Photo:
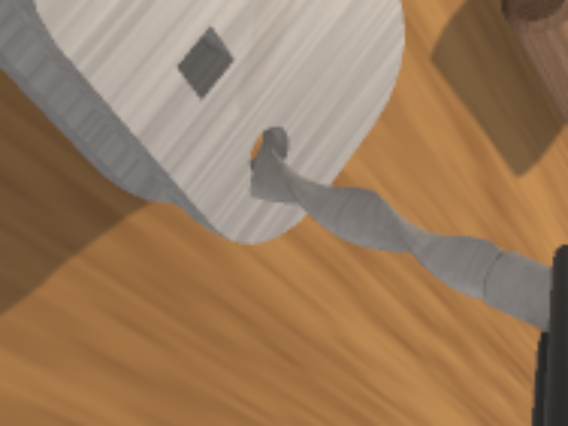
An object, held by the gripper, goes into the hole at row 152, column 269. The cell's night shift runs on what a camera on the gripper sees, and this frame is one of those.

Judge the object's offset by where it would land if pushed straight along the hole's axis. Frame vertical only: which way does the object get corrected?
Toward the top
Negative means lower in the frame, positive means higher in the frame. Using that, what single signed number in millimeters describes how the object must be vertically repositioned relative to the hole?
+2.7 mm
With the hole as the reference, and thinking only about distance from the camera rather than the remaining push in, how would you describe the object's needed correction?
Further from the camera
